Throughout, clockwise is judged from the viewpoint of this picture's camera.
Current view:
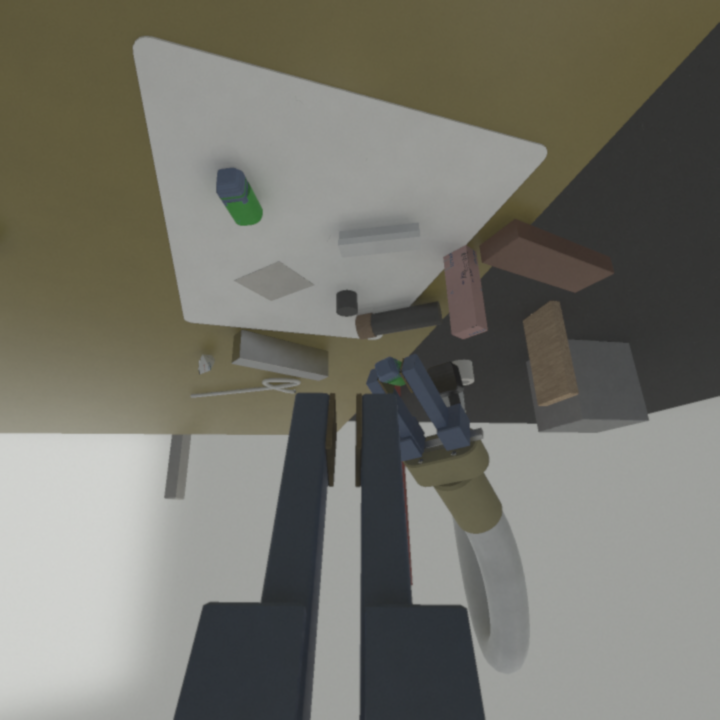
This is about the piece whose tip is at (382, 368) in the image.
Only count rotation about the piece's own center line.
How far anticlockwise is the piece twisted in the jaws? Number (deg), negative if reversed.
6
